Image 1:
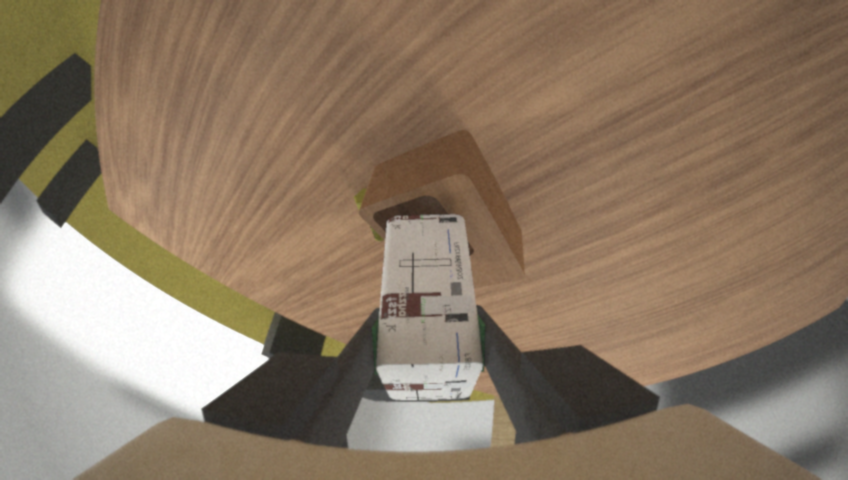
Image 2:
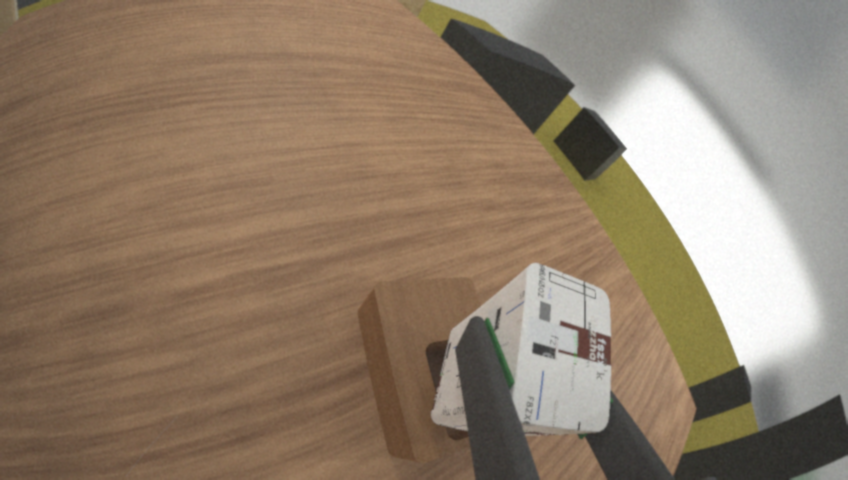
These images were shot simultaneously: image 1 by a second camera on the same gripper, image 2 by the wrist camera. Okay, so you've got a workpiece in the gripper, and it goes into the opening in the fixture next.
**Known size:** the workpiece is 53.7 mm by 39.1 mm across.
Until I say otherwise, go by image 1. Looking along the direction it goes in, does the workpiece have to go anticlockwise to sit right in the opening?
Yes
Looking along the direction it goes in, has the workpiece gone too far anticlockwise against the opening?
No
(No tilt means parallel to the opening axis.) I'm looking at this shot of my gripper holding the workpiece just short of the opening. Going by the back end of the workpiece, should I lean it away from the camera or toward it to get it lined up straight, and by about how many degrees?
Away from the camera, 6°
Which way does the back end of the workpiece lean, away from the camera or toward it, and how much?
Toward the camera, 6 degrees.
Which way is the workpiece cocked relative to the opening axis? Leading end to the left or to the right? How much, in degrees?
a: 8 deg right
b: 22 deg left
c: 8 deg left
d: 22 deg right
c
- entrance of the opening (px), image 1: (425, 235)
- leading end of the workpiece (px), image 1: (426, 250)
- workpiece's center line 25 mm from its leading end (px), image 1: (427, 288)
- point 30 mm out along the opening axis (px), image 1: (418, 280)
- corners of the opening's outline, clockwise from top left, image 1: (368, 214), (432, 192), (477, 254), (420, 266)
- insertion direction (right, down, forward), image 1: [0.13, -0.79, 0.60]
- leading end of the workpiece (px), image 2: (475, 381)
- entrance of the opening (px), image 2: (468, 385)
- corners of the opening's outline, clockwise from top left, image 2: (422, 344), (482, 333), (509, 420), (449, 443)
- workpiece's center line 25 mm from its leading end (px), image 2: (498, 373)
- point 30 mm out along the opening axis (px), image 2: (501, 374)
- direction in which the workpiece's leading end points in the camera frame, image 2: [-0.27, 0.52, 0.81]
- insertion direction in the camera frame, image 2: [-0.42, 0.53, 0.74]
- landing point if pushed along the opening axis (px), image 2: (465, 384)
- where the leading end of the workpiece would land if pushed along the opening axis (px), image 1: (428, 235)
